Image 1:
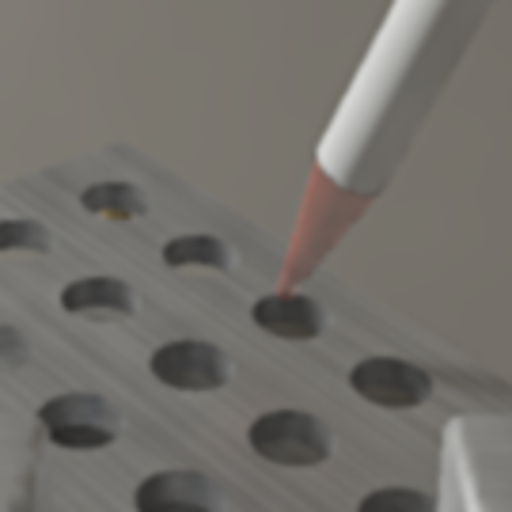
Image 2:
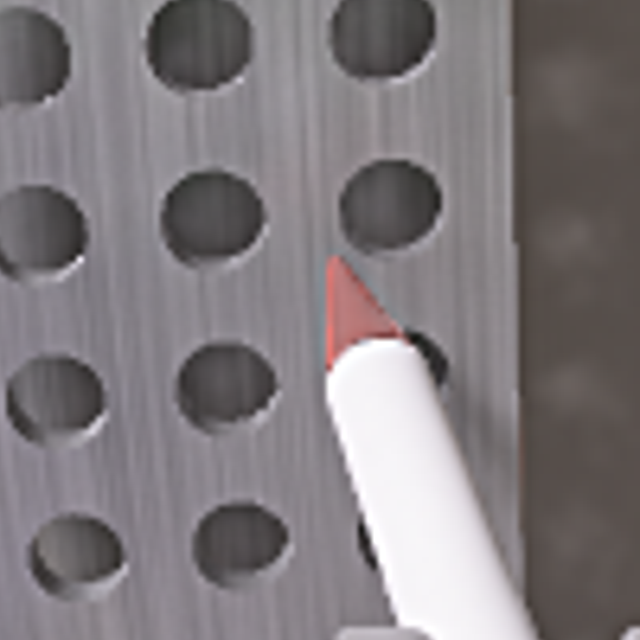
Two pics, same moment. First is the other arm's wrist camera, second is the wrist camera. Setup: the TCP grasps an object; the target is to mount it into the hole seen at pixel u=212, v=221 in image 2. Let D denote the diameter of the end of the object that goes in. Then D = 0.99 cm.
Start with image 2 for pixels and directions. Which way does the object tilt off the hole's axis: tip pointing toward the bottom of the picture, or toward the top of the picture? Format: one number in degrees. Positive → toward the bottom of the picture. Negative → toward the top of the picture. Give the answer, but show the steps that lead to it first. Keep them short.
Tip at (335, 263)
50 mm back along its center line: (438, 552)
If it were straight, that would be at (337, 426)
The difference has a component of 141.7 px toward the bottom of the picture
At about 10.97 px/mm, that's 141.7 / 10.97 = 12.9 mm
Its back end leans asin(12.9 / 50) = 15° that way, so its tip points toward the top of the picture
So: -15

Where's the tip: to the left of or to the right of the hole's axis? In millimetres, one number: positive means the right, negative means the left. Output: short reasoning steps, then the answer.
Tip at (335, 263), hole at (212, 221)
Gap along the axis ≈ 8.4 mm
Pushed straight in, it lands at (334, 243)
Its miss has a component of 121.5 px to the right
Scale that way ≈ 8.84 px/mm
Offset = 121.5 / 8.84 = 13.7 mm
So: 13.7

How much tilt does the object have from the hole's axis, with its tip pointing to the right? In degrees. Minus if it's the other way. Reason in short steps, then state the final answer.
Tip at (335, 263)
50 mm back along its center line: (438, 552)
If it were straight, that would be at (337, 426)
The difference has a component of 97.3 px to the right
At about 11.91 px/mm, that's 97.3 / 11.91 = 8.2 mm
Its back end leans asin(8.2 / 50) = 9° that way, so its tip points to the left
So: -9

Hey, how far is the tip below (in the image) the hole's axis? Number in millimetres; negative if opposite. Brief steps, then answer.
Tip at (335, 263), hole at (212, 221)
Gap along the axis ≈ 8.4 mm
Pushed straight in, it lands at (334, 243)
Its miss has a component of 27.3 px toward the bottom of the picture
Scale that way ≈ 8.53 px/mm
Offset = 27.3 / 8.53 = 3.2 mm
So: 3.2
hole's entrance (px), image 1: (191, 365)
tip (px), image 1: (282, 295)
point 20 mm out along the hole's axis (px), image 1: (202, 247)
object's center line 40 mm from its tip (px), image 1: (407, 68)
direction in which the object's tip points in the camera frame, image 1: [-0.38, 0.67, 0.64]
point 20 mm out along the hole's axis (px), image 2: (199, 269)
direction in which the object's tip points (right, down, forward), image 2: [-0.26, -0.65, 0.71]
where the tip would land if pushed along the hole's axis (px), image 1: (276, 342)

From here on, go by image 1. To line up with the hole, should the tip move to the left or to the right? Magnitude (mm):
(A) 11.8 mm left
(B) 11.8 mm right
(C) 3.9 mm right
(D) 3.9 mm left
A

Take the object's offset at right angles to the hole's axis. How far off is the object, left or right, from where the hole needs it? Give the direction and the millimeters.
11.8 mm right
